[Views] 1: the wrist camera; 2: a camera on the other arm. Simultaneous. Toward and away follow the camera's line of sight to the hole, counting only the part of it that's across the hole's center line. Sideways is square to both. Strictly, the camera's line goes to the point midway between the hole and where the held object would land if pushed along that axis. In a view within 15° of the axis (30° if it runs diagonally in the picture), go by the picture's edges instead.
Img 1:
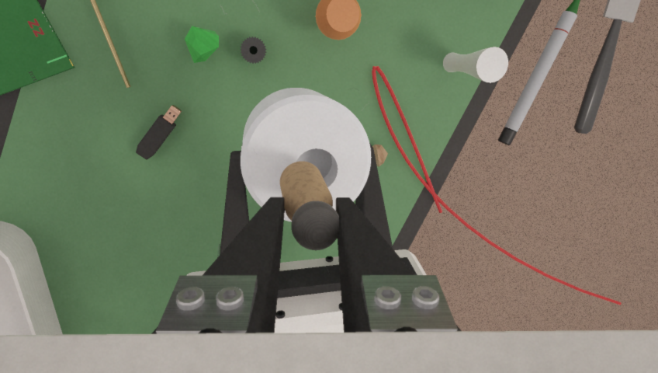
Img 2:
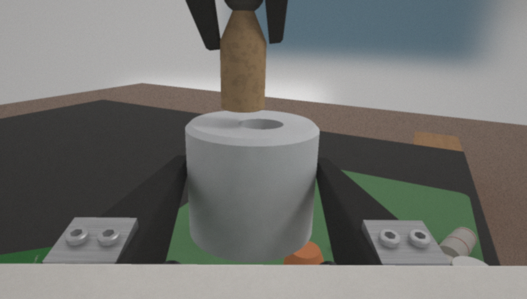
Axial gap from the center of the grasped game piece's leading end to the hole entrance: 7.5 mm
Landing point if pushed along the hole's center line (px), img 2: (242, 124)
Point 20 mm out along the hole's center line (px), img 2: (261, 77)
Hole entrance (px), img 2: (260, 123)

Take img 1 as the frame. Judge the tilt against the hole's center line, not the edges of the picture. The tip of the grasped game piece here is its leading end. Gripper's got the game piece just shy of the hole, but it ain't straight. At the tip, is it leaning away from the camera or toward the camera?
Toward

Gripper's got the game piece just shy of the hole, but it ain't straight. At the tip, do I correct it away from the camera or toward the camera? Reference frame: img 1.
Away
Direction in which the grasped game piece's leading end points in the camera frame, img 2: [-0.03, 0.93, 0.36]
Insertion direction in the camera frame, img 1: [-0.17, -0.28, 0.94]
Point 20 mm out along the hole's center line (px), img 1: (323, 182)
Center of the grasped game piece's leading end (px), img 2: (242, 107)
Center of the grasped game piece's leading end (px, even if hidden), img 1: (300, 181)
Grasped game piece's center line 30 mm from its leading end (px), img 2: (243, 32)
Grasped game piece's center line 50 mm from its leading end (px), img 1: (318, 232)
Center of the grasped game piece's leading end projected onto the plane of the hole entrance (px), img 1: (299, 176)
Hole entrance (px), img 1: (316, 170)
